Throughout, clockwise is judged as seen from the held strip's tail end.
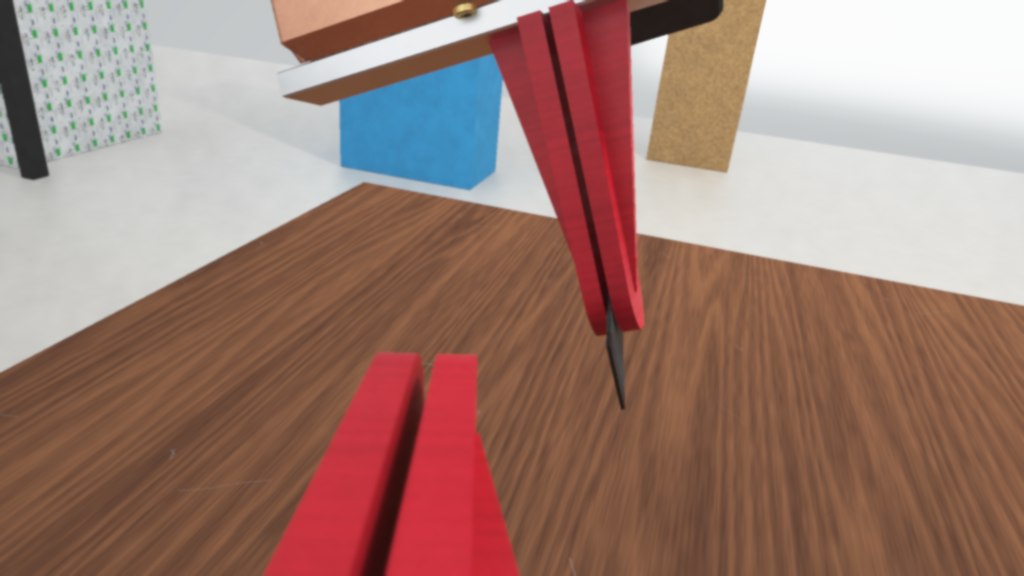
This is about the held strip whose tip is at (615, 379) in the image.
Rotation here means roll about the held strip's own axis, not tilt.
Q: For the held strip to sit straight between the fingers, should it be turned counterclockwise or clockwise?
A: clockwise
